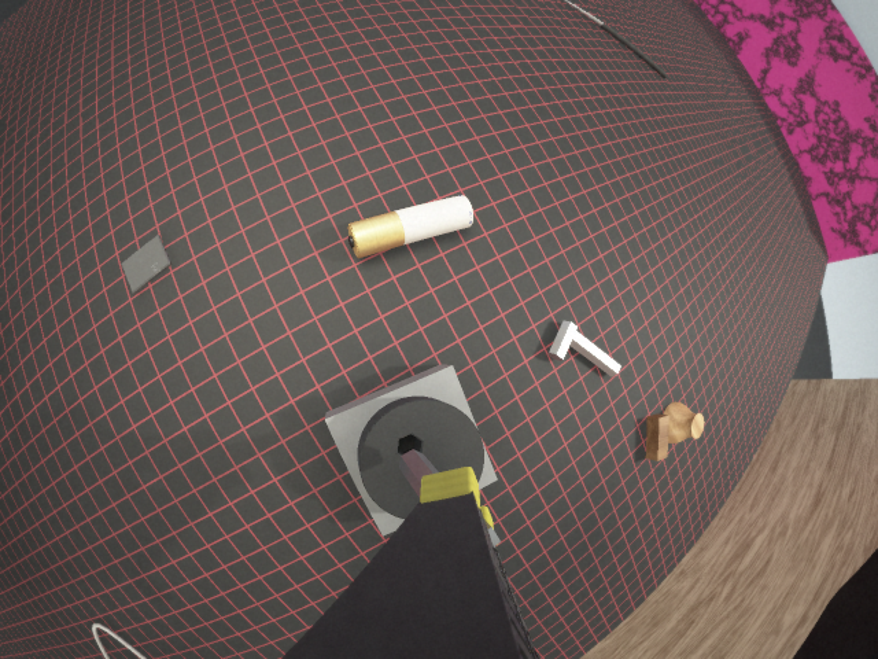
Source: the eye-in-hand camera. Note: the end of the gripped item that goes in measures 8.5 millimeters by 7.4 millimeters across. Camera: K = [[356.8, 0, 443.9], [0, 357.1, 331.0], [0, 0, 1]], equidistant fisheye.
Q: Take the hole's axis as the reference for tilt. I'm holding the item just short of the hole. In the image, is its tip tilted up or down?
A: Up

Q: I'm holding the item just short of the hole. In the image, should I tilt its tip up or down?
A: Down

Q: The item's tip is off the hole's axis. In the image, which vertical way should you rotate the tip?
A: Down

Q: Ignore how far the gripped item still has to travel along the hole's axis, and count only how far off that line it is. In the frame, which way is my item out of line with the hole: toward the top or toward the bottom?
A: bottom

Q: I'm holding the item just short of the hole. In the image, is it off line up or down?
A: down

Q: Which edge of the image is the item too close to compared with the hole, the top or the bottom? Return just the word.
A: bottom

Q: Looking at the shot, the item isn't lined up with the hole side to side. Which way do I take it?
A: Right

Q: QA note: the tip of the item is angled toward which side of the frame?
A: Left

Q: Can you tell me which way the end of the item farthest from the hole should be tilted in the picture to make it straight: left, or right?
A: Left

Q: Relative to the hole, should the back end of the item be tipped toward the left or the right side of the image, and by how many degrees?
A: Toward the left side, 10.0 degrees
